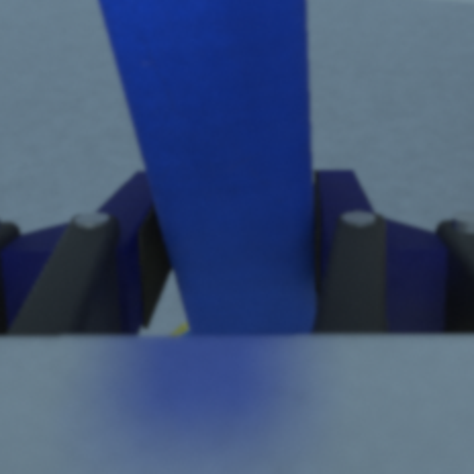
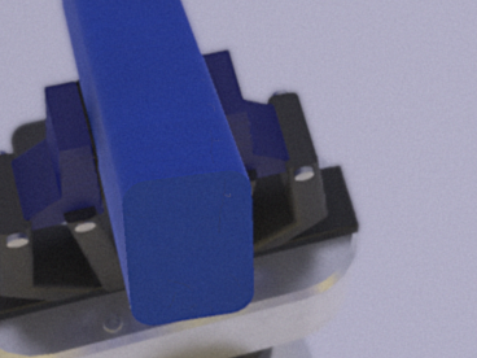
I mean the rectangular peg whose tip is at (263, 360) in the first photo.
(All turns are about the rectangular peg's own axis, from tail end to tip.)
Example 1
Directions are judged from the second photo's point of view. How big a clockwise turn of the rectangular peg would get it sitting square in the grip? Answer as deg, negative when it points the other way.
-6.2
